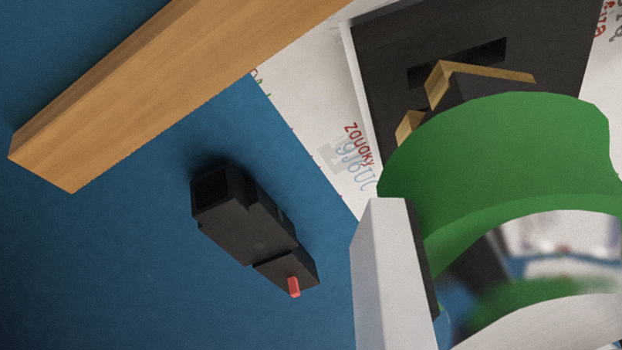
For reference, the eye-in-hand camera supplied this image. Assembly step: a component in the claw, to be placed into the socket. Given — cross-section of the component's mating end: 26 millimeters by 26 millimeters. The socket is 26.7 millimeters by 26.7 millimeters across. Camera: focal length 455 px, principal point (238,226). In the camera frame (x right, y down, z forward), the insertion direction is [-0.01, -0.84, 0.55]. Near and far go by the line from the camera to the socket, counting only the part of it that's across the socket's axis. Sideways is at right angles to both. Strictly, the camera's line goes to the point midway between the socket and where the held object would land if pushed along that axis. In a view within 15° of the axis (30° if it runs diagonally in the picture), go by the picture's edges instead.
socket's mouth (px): (455,87)
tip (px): (457,102)
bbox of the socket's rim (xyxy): [408, 40, 506, 126]
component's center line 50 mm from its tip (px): (512,254)
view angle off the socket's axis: 46°
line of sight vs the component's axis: 46°
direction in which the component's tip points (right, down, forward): [0.02, -0.83, 0.56]
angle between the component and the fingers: 0°
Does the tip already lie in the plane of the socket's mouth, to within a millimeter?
no
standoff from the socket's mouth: 11.9 mm
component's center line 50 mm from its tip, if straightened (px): (518,255)
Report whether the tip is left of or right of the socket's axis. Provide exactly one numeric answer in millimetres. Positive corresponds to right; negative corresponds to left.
-1.1
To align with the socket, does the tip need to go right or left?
right
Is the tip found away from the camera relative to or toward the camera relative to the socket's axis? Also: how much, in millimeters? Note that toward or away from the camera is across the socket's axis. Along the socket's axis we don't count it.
toward, 6.5 mm
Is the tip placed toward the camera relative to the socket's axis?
yes
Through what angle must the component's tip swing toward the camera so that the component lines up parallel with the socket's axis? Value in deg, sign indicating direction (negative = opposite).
2
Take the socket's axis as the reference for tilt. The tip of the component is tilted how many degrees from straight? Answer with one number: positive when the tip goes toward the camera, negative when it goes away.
-2°
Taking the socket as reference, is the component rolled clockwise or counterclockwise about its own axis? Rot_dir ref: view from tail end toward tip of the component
clockwise
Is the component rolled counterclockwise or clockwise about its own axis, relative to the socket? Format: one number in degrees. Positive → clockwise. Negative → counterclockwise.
32
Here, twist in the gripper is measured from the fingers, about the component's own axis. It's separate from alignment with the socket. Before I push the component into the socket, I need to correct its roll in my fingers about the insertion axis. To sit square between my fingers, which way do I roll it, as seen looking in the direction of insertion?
Counterclockwise
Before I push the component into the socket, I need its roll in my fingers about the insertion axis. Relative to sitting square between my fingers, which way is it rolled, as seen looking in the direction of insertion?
Clockwise
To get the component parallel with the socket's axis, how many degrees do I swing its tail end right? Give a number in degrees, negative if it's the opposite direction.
1
